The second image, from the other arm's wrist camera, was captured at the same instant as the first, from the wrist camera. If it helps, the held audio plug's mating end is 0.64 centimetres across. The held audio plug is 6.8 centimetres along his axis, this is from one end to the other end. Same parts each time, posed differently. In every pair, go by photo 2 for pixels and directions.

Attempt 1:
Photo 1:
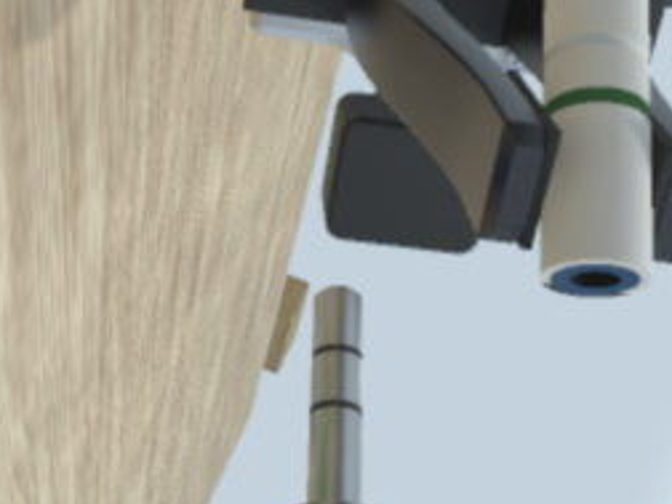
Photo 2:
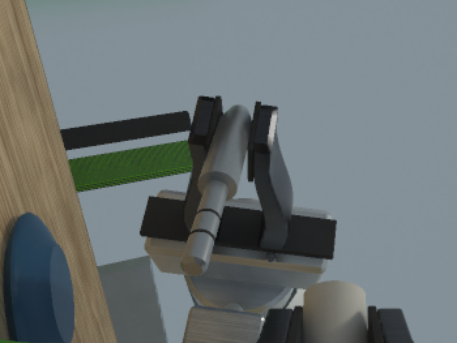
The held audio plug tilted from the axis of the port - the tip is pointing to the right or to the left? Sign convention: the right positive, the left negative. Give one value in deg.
-2.9
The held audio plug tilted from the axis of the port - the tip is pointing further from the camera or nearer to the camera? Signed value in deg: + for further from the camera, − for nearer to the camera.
-11.9
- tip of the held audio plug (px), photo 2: [192, 269]

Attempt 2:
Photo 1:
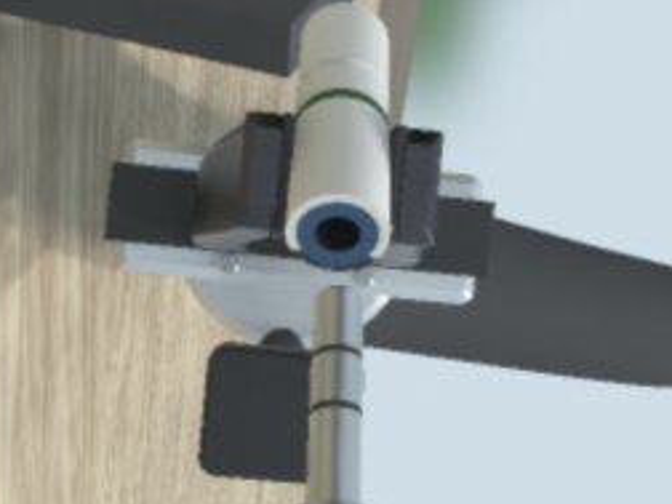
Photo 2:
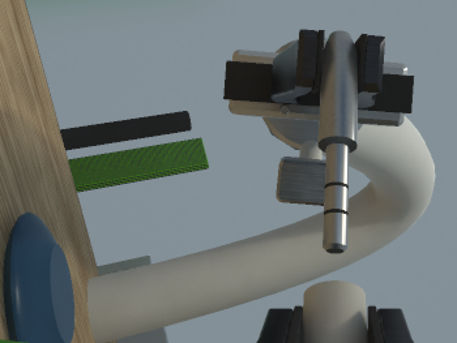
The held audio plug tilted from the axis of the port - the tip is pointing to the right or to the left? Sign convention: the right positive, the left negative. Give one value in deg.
-2.0
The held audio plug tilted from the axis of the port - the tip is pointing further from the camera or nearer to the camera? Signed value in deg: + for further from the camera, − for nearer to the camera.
14.1
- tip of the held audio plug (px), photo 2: [335, 251]

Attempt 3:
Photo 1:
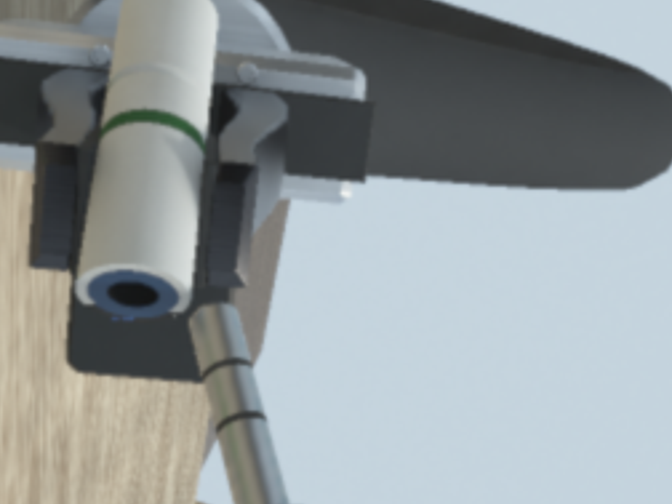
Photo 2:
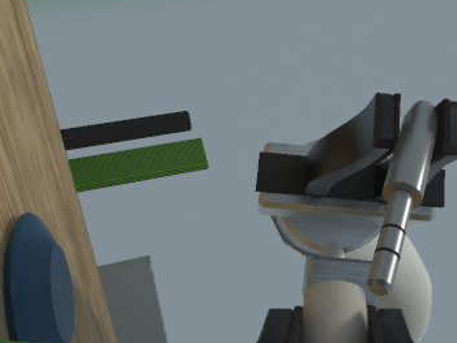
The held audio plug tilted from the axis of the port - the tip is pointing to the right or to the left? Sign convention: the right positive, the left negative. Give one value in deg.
-16.0
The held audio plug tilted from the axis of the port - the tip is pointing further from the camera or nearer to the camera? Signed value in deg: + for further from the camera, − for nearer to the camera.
-4.9
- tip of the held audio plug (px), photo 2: [378, 290]

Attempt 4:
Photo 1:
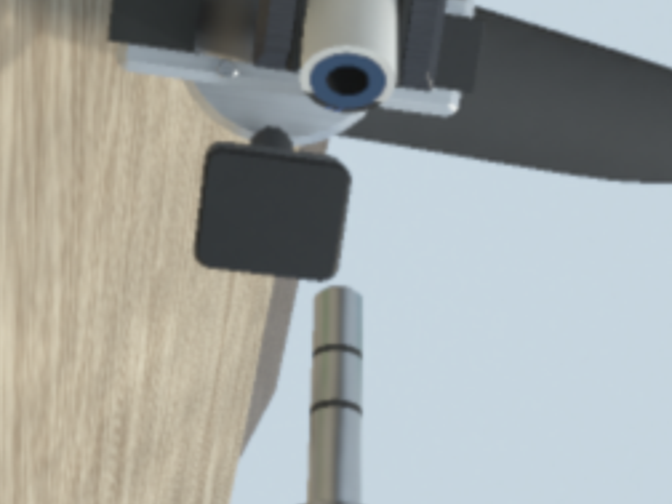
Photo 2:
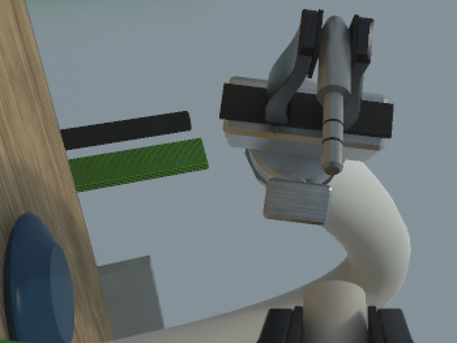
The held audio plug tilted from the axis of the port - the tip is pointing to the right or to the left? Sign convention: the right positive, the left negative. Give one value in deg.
-1.4
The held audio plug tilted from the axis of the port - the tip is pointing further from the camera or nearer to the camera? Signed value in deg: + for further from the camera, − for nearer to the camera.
2.4
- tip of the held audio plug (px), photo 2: [331, 170]

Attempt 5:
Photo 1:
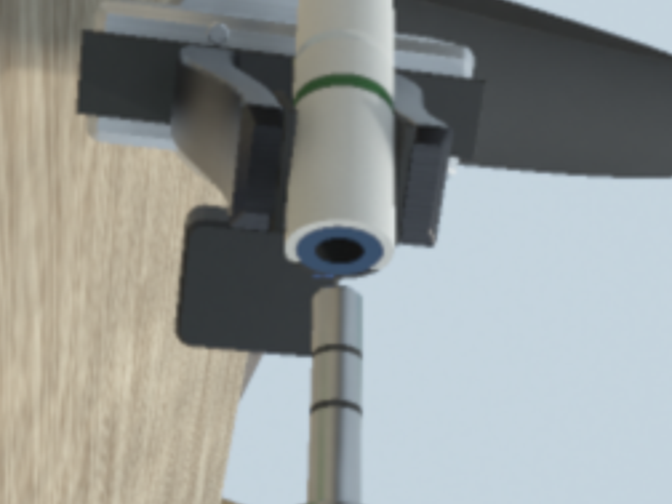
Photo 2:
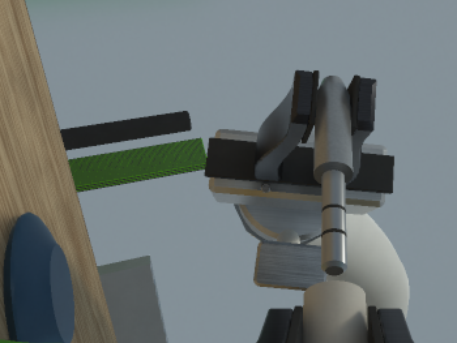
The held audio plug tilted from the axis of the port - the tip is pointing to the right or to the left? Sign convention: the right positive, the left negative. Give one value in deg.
0.0
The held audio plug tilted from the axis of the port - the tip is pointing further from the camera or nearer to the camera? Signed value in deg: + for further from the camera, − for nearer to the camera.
0.0
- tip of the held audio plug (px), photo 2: [334, 270]

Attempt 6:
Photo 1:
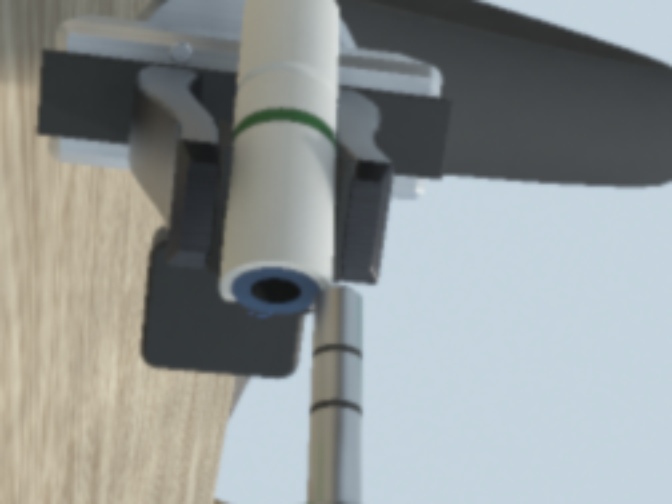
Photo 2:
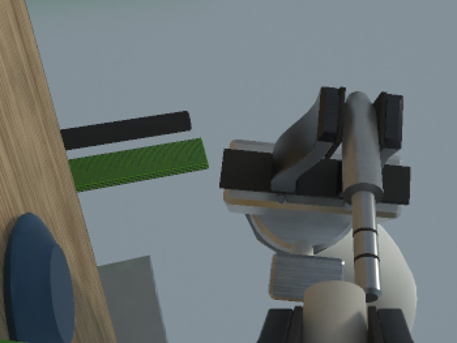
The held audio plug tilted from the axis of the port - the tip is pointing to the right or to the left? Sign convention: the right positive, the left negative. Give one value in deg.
0.0
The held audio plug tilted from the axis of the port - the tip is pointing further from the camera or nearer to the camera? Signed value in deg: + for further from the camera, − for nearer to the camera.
0.0
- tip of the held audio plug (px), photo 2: [368, 297]
